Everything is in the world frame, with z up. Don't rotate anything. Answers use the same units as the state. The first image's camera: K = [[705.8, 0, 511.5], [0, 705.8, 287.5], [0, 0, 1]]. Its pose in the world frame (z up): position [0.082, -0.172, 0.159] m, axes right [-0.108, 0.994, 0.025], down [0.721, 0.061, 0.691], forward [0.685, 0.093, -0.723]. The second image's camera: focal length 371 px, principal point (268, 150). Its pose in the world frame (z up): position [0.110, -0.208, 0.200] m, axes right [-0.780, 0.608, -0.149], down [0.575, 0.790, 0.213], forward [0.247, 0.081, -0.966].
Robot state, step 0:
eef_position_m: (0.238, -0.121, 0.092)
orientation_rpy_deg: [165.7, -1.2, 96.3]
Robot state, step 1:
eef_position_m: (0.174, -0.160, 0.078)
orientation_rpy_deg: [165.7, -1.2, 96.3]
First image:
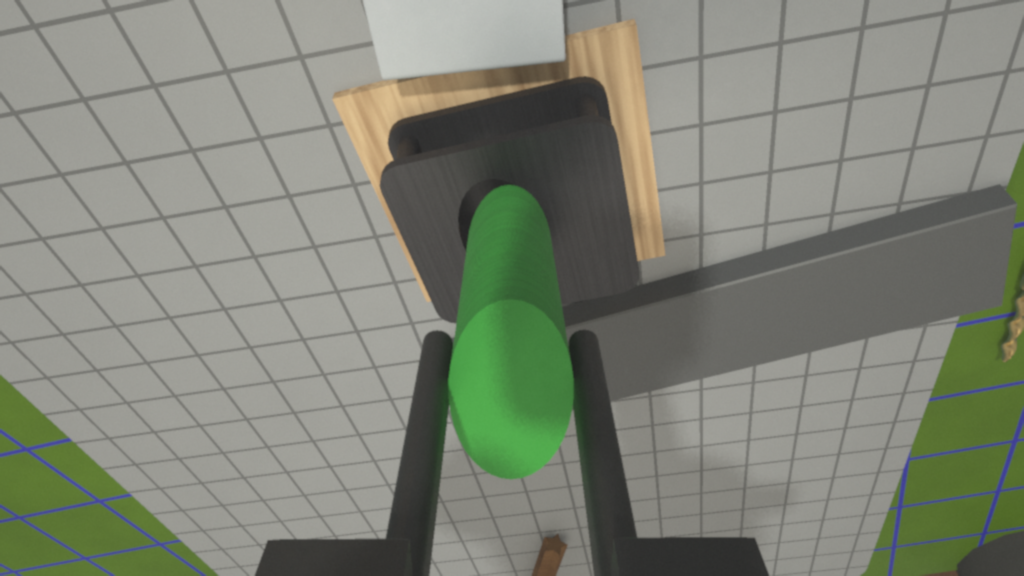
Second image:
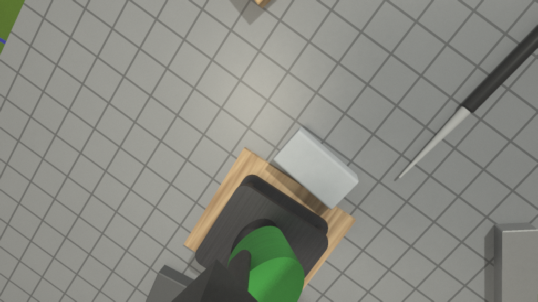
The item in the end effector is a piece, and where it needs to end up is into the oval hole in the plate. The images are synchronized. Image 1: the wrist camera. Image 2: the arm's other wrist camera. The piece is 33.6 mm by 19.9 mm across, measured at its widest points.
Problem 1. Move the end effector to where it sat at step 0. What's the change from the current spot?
(0.064, 0.039, 0.014)
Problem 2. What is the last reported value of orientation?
[165.7, -1.2, 96.3]
